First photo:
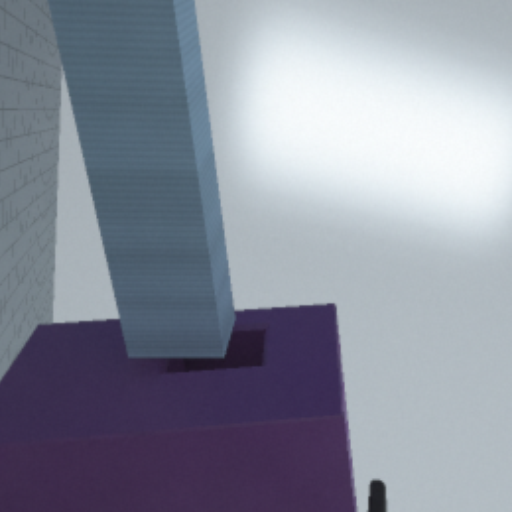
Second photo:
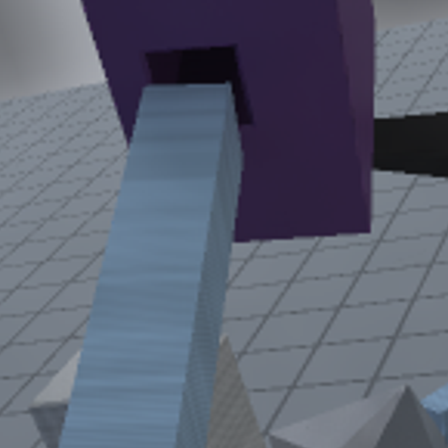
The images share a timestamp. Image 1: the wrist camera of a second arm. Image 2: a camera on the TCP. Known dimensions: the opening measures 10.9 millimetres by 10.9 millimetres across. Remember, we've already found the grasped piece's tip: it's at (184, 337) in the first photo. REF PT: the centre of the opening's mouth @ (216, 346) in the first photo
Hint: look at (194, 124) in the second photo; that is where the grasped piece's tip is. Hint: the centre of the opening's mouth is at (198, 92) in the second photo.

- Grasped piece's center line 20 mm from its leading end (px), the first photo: (153, 158)
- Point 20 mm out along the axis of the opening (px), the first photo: (179, 168)
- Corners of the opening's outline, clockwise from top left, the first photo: (176, 331), (265, 324), (260, 363), (163, 371)
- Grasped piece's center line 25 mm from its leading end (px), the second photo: (173, 245)
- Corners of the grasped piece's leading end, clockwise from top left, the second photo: (144, 86), (230, 83), (243, 159), (161, 163)
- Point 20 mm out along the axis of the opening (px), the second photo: (181, 195)
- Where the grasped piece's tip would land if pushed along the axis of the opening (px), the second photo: (195, 119)
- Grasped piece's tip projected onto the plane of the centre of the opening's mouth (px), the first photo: (186, 344)
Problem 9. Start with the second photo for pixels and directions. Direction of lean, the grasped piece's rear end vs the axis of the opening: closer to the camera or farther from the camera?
Closer
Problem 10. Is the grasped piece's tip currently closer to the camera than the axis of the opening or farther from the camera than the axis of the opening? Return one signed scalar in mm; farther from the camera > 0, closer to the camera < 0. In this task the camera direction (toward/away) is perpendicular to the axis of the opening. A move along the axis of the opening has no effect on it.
3.9
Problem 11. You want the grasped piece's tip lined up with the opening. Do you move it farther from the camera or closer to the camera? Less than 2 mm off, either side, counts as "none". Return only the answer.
Closer
